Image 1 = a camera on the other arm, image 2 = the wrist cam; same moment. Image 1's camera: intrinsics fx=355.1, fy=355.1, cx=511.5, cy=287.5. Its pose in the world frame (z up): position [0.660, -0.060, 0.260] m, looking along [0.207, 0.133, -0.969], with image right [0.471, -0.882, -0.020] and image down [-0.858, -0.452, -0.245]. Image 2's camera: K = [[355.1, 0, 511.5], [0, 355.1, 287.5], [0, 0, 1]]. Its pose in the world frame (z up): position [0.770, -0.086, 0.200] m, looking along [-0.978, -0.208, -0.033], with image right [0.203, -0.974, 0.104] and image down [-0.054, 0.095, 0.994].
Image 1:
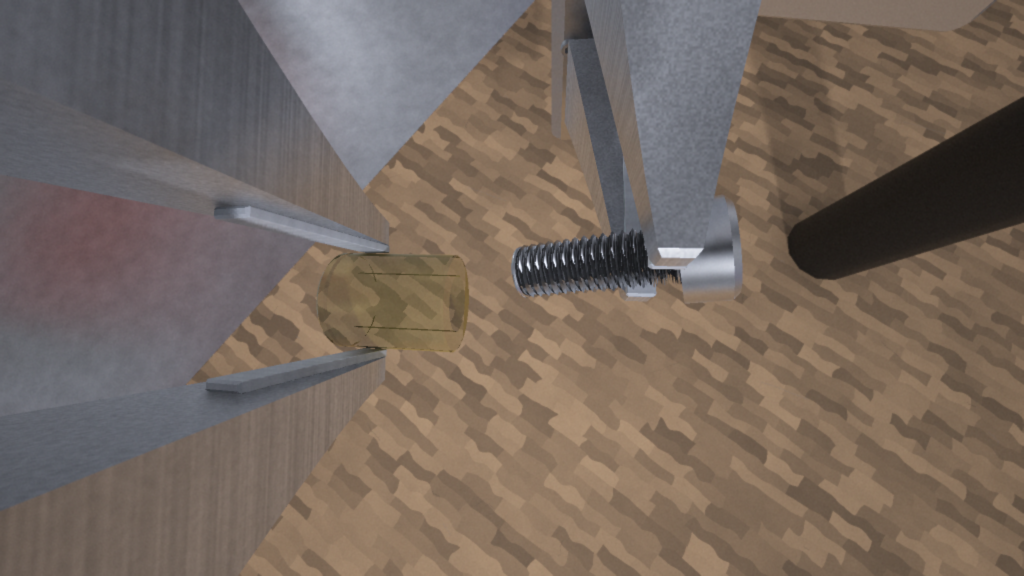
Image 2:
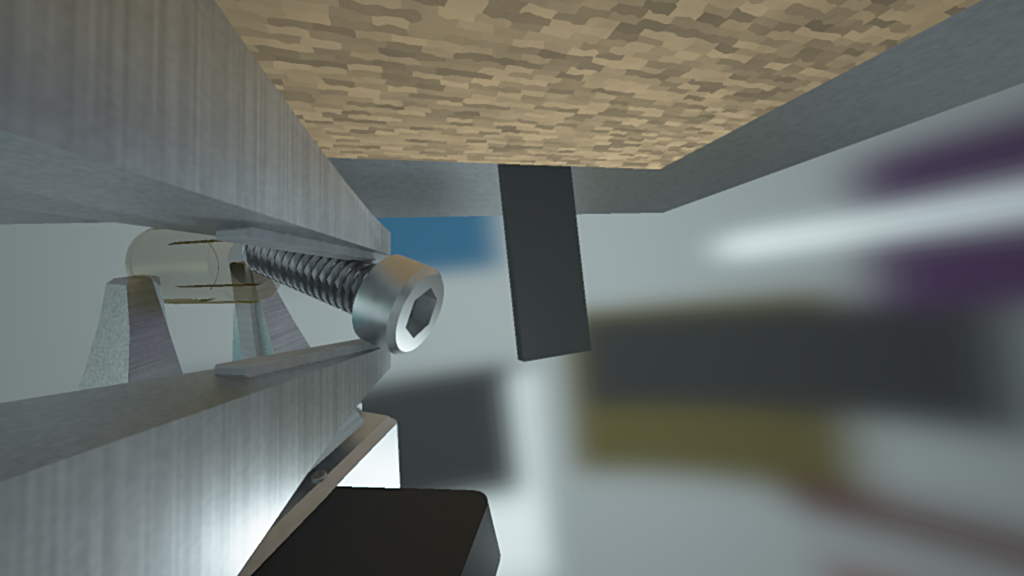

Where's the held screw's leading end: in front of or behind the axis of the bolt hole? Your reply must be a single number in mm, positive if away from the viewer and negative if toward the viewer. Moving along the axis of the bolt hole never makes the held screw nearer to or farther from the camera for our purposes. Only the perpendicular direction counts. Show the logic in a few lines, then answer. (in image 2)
Image 2: tip at (267, 248), bolt hole at (251, 261)
Image 1: tip at (522, 272), bolt hole at (457, 303)
Let g be the gap along the axis, d the offset away from image 2's camera, and s the offset downward in image 2
s ≈ -3.0 mm
In image 2 it looks 3.1 mm out along the axis: 0.66 g + 0.75 d + 0.02 s = 3.1
In image 1 it looks 14.1 mm out along the axis: 0.96 g - 0.02 d - 0.27 s = 14.1
Solving: g = 13.7 mm, d = -7.8 mm
Final answer: -7.8

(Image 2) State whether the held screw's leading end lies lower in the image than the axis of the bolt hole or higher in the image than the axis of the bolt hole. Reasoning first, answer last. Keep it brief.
Tip at (267, 248), bolt hole at (251, 261)
Gap along the axis ≈ 13.7 mm
Pushed straight in, it lands at (219, 251)
Its miss has a component of 12.4 px toward the top of the picture
Scale that way ≈ 4.13 px/mm
Offset = 12.4 / 4.13 = 3.0 mm
Final answer: higher

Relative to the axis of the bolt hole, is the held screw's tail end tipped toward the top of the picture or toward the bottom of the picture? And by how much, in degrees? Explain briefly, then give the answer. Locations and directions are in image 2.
Tip at (267, 248)
30 mm back along its center line: (376, 293)
If it were straight, that would be at (386, 242)
The difference has a component of 50.8 px toward the bottom of the picture
At about 4.86 px/mm, that's 50.8 / 4.86 = 10.5 mm
Its tail end leans asin(10.5 / 30) = 20° that way, so its tip points toward the top of the picture
Final answer: 20 degrees down

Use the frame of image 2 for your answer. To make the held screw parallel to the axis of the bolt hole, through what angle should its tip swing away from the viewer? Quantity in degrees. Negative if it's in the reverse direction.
-5

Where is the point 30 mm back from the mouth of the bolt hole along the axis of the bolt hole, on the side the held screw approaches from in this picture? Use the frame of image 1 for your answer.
(596, 308)

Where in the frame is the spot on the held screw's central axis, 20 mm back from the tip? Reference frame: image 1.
(611, 261)

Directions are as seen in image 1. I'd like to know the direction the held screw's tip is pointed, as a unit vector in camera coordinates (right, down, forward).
[-0.89, 0.09, 0.45]

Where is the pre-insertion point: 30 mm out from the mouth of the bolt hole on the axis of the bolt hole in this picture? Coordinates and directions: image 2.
(354, 257)

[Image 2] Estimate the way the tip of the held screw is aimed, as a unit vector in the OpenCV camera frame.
[-0.91, -0.34, 0.24]

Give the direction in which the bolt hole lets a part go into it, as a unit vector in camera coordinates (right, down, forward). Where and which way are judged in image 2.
[-0.97, 0.02, 0.22]

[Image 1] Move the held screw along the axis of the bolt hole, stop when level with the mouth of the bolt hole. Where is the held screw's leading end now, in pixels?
(463, 270)
